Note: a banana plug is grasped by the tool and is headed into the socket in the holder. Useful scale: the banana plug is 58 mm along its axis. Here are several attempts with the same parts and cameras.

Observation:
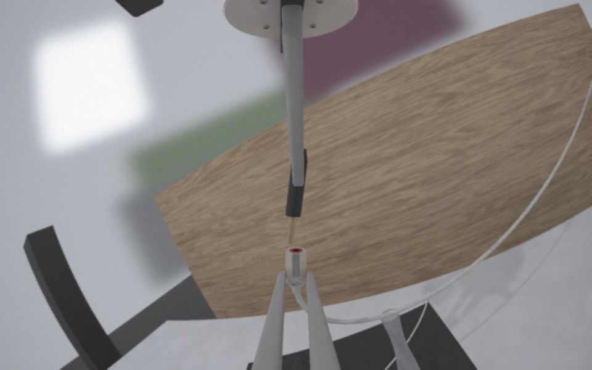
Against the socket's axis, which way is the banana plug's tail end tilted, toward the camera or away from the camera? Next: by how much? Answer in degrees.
toward, 0.5°
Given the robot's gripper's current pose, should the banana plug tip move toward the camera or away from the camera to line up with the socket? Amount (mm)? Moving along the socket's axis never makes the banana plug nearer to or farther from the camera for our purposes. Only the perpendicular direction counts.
away, 1.7 mm
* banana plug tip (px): (289, 243)
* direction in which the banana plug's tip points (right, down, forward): [-0.12, 0.99, 0.12]

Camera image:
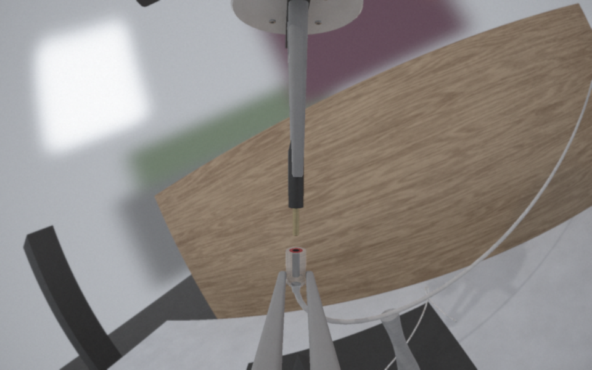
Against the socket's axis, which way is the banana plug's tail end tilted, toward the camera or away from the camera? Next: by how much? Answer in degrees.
0.0°
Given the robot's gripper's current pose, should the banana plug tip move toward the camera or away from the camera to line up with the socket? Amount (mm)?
0.0 mm
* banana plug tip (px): (296, 235)
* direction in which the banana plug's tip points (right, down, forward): [0.00, 0.99, 0.12]

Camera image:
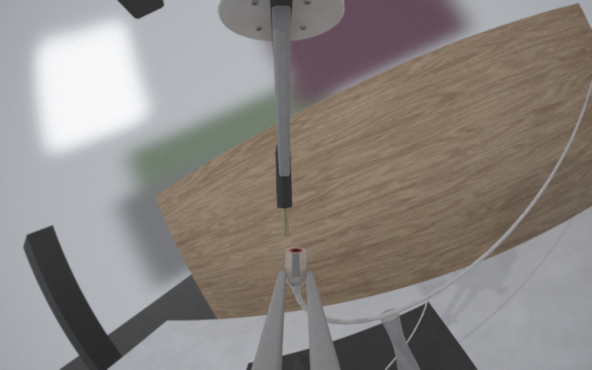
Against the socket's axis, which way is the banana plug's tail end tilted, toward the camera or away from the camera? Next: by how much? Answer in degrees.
away, 3.0°
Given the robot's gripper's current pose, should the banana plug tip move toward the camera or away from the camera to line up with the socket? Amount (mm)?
toward, 0.2 mm
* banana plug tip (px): (285, 235)
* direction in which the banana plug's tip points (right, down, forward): [0.03, 1.00, 0.07]

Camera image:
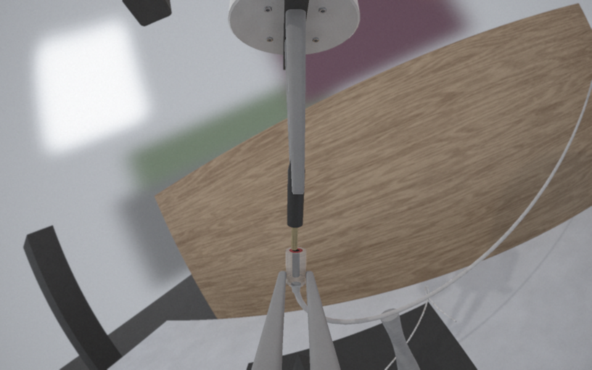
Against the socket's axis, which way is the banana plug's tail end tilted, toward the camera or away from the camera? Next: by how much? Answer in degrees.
toward, 13.9°
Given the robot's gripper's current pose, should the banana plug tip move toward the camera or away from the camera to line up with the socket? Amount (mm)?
away, 1.6 mm
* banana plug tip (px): (294, 249)
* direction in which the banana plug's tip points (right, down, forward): [-0.03, 0.94, 0.35]

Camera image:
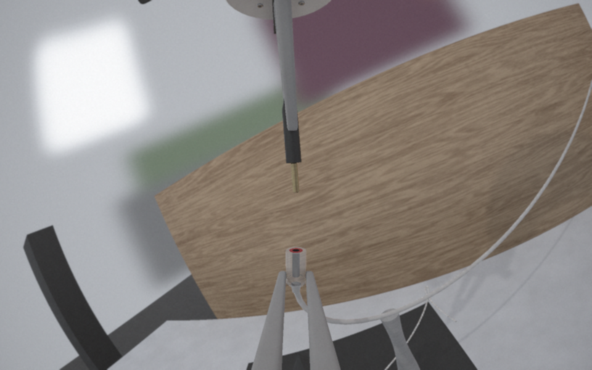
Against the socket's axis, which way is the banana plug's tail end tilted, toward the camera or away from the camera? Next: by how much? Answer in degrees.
away, 4.6°
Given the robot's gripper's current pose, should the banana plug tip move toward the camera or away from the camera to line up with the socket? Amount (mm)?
toward, 1.7 mm
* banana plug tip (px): (296, 192)
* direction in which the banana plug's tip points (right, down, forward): [0.08, 1.00, 0.04]

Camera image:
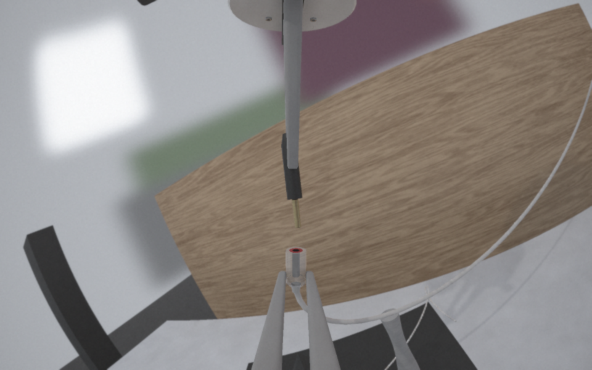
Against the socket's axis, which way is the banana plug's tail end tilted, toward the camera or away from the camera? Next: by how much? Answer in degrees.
away, 6.3°
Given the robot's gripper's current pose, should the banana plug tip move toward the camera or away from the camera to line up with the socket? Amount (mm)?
toward, 0.2 mm
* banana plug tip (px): (298, 227)
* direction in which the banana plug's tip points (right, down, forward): [0.11, 0.99, 0.01]

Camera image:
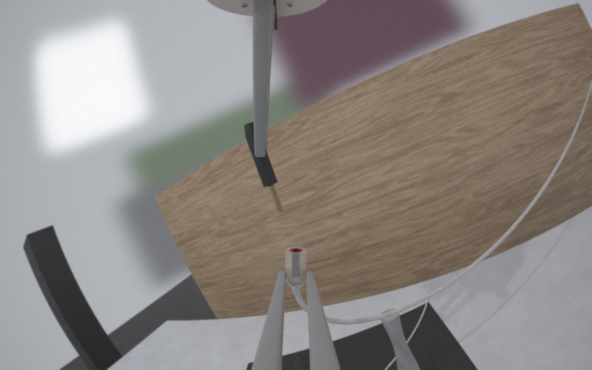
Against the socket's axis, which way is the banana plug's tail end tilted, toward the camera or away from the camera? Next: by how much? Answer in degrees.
away, 1.3°
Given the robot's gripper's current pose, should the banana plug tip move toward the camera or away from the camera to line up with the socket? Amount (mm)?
toward, 5.6 mm
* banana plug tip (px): (280, 211)
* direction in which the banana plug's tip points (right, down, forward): [0.34, 0.94, 0.10]
